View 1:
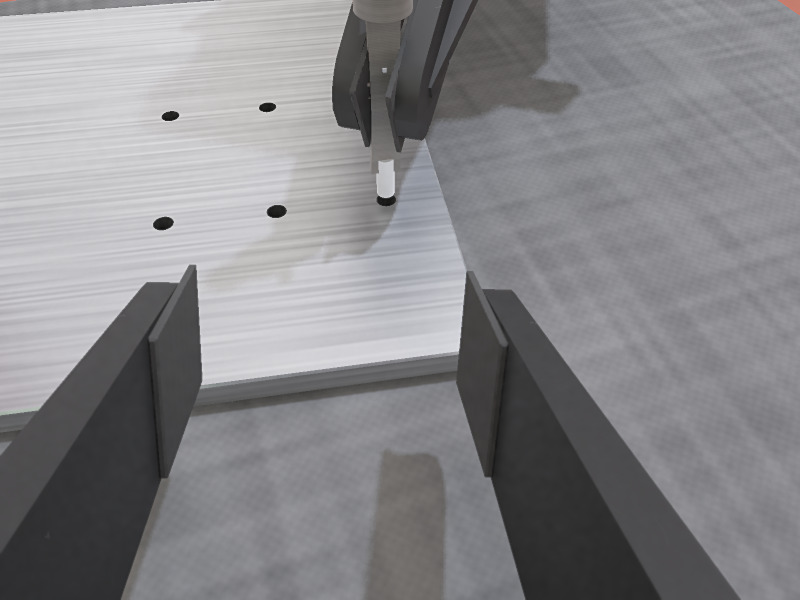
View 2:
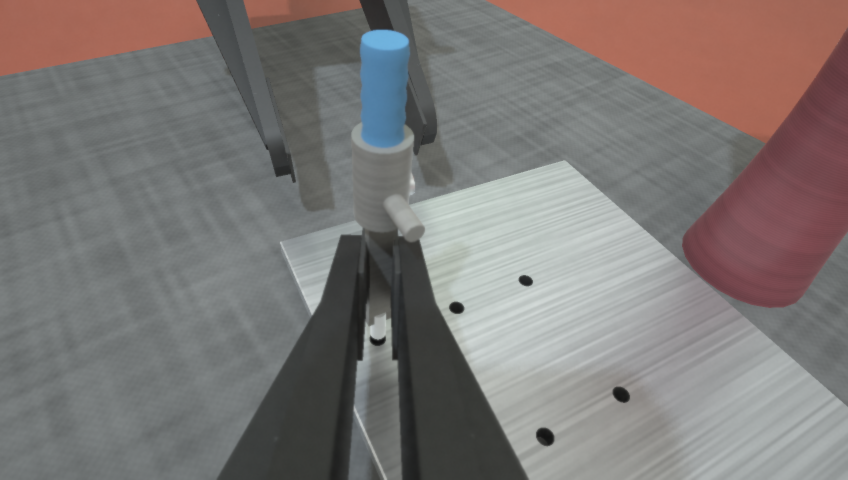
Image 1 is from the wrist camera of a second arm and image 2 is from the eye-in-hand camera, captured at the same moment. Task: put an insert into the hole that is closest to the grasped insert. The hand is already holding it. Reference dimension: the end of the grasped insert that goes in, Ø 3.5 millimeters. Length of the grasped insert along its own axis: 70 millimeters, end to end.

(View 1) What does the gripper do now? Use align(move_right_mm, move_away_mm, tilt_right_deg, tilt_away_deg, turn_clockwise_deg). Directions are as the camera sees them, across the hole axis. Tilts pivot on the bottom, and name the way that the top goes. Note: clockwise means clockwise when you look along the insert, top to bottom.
align(0.1, 0.2, 0, 0, 0)
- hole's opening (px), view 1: (386, 199)
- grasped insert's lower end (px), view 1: (385, 192)
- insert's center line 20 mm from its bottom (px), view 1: (384, 106)
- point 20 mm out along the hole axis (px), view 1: (385, 115)
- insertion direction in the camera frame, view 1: [0.00, 0.67, 0.74]
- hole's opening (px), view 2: (377, 338)
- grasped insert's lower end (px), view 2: (377, 333)
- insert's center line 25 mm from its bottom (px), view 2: (379, 262)
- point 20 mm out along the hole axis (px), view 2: (378, 285)
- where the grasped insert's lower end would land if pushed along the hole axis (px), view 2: (377, 338)
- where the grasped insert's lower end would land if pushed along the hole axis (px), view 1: (385, 200)
